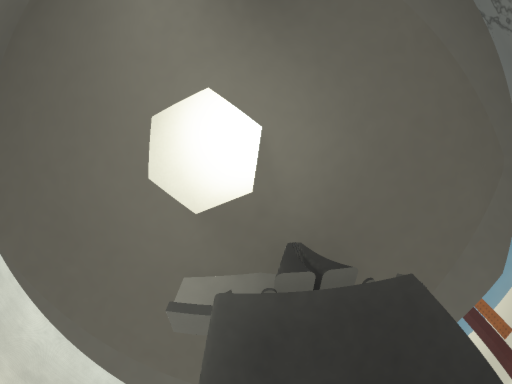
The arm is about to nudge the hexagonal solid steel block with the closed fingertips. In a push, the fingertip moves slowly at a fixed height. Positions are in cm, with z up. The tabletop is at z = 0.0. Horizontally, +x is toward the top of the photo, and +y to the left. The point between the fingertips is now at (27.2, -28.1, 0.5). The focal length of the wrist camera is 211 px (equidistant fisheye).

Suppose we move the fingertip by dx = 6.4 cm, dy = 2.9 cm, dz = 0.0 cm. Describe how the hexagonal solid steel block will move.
It slides, and turns counterclockwise by about 55° (seen from above).
